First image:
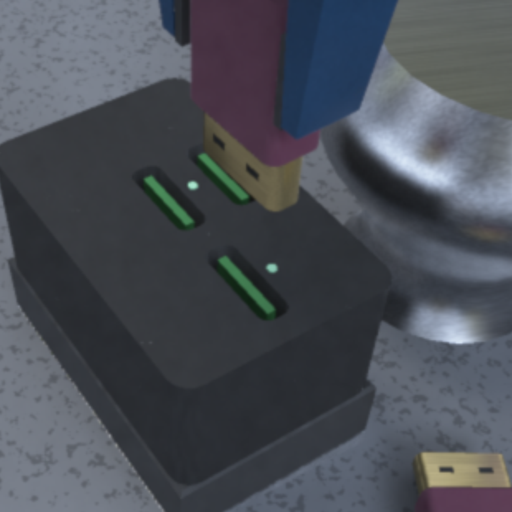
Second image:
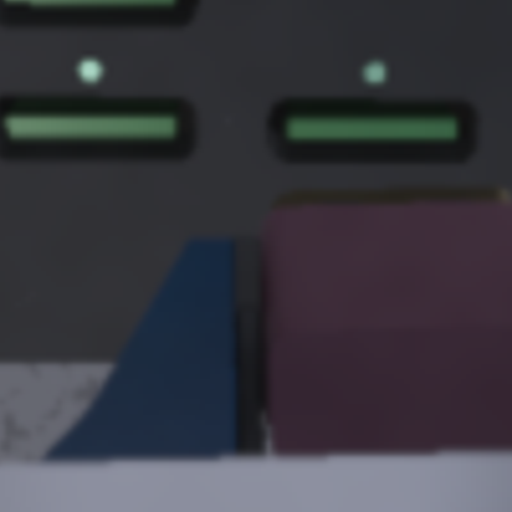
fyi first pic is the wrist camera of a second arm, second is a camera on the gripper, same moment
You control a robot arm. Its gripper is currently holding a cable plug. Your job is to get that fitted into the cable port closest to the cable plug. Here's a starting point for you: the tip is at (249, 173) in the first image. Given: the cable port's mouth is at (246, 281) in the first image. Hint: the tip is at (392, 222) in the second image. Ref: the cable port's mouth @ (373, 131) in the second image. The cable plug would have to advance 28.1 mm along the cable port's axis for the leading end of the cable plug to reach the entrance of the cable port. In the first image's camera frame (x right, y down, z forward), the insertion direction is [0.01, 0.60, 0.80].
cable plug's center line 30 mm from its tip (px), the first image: (259, 17)
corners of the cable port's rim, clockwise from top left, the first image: (200, 254), (229, 241), (293, 309), (264, 324)
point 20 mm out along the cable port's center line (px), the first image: (251, 206)
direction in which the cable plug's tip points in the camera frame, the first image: [0.01, 0.60, 0.80]
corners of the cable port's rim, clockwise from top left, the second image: (267, 97), (481, 99), (478, 164), (266, 163)
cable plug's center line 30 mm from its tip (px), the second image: (426, 349)
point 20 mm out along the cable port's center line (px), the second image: (388, 187)
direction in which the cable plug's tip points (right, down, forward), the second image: [-0.01, -0.27, 0.96]
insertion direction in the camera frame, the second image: [-0.01, -0.27, 0.96]
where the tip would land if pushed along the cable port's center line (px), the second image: (369, 139)
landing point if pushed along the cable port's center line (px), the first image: (241, 282)
